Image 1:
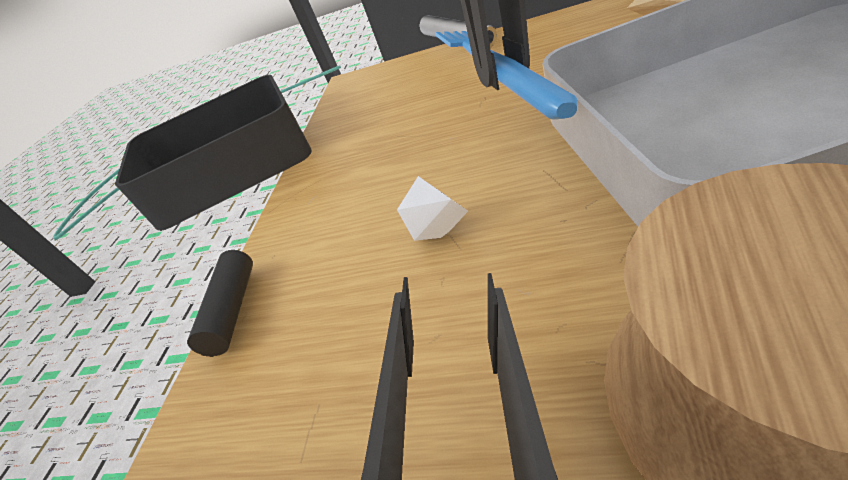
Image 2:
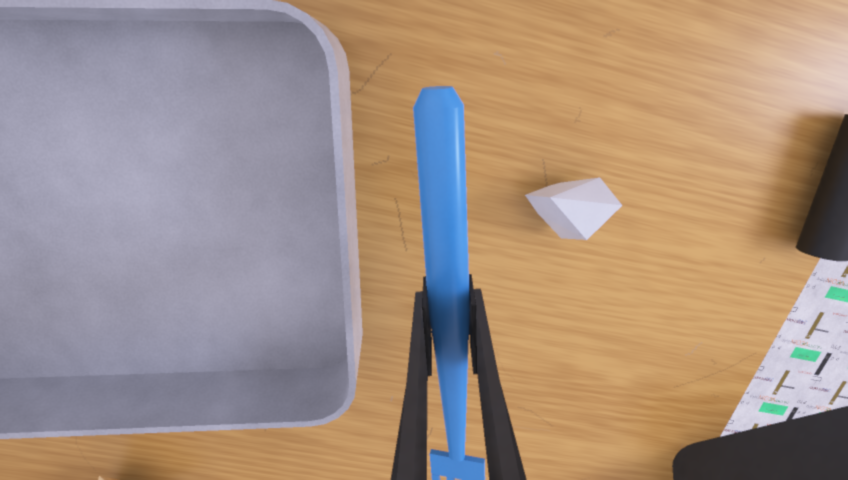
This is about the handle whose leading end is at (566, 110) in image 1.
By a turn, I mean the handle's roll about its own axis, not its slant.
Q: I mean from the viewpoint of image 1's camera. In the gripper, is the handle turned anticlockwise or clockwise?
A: Clockwise

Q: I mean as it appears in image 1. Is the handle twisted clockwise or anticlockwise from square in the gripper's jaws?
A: Clockwise
